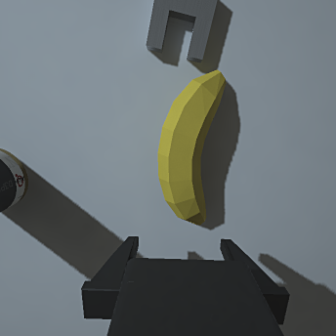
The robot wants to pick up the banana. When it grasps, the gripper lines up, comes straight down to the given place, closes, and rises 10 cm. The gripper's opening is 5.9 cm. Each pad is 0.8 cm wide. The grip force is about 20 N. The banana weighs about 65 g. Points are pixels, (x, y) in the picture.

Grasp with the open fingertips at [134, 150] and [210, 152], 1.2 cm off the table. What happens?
It's held firmly, and lifts cleanly.
